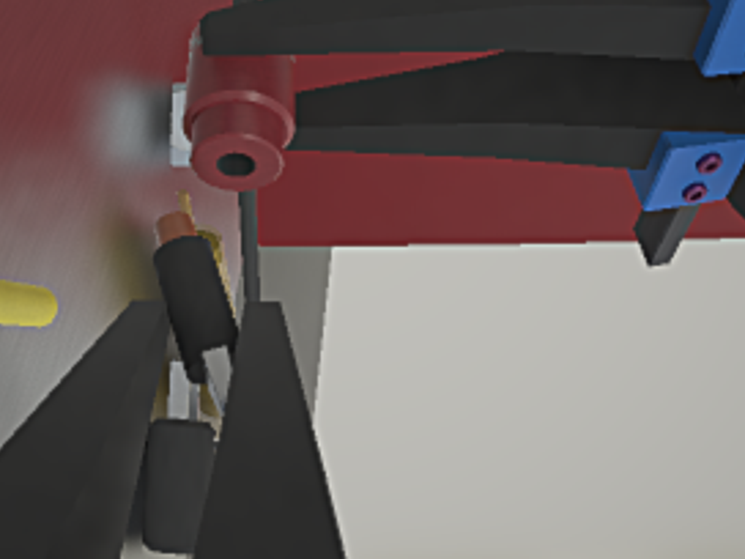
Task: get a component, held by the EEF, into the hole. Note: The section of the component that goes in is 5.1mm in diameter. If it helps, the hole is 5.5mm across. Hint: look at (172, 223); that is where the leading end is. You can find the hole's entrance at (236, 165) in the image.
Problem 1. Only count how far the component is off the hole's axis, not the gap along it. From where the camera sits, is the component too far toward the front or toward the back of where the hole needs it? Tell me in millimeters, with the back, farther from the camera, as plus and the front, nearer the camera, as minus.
-2 mm

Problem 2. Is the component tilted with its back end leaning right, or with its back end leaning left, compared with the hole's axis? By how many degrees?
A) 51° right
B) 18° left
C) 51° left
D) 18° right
D

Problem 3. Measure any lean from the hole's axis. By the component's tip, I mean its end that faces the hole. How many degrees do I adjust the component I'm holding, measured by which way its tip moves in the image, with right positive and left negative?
18°

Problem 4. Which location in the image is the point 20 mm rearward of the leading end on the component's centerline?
(213, 356)

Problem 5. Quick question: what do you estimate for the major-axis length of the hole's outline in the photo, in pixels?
40 px

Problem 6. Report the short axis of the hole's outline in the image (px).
25 px

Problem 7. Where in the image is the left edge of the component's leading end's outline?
(153, 226)

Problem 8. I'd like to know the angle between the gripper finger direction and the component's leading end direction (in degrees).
40°

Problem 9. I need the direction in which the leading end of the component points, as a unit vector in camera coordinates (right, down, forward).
[-0.31, -0.72, 0.62]

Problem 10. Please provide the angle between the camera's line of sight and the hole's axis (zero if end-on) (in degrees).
52°

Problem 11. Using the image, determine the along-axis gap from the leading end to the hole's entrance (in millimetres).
12 mm

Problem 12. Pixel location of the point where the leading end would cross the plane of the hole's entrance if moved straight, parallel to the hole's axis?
(179, 153)

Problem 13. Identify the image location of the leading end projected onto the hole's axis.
(232, 235)

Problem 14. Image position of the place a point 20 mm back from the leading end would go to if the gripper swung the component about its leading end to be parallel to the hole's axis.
(160, 362)
